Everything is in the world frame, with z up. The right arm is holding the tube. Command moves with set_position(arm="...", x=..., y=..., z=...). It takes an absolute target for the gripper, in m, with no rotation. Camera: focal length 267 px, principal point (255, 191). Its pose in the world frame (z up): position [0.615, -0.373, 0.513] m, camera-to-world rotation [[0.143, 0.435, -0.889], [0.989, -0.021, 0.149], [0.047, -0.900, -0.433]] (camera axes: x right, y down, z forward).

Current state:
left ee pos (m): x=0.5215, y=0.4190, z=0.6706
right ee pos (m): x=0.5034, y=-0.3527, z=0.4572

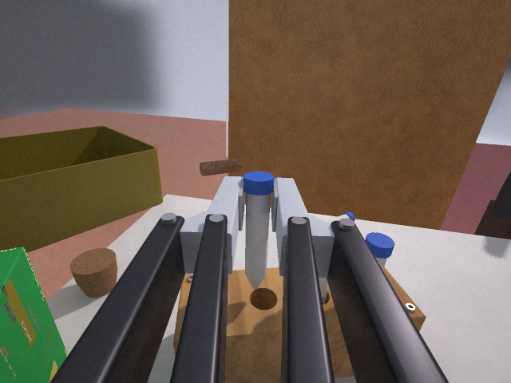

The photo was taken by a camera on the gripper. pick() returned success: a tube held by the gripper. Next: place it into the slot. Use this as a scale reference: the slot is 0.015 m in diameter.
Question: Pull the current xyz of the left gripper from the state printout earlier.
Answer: x=0.5215, y=0.4190, z=0.6706
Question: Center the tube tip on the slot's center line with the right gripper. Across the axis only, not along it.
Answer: set_position(arm="right", x=0.5048, y=-0.3481, z=0.4572)
